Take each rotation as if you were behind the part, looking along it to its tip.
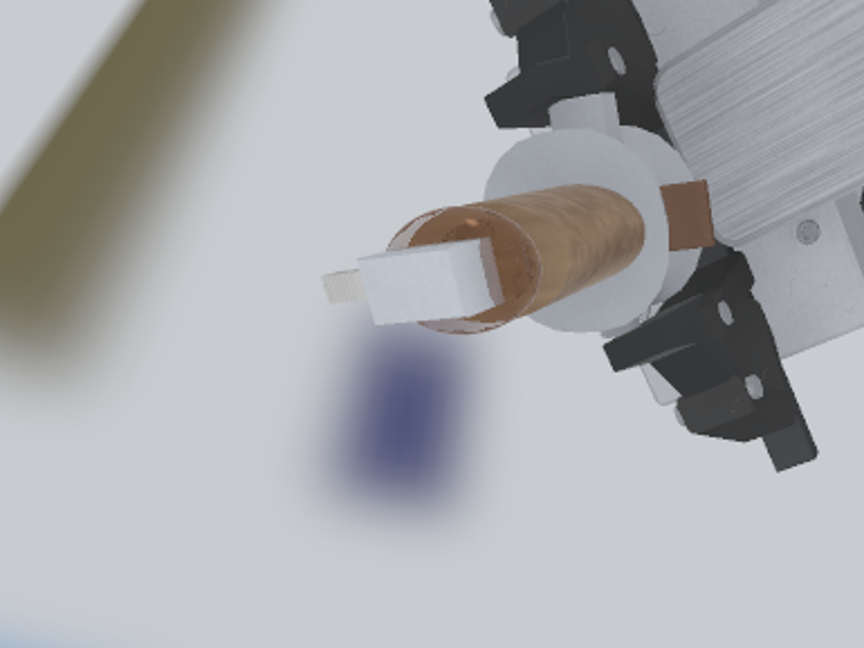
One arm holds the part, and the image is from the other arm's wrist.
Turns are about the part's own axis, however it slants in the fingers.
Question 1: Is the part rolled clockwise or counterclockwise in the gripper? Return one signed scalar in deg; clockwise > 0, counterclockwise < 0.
-17
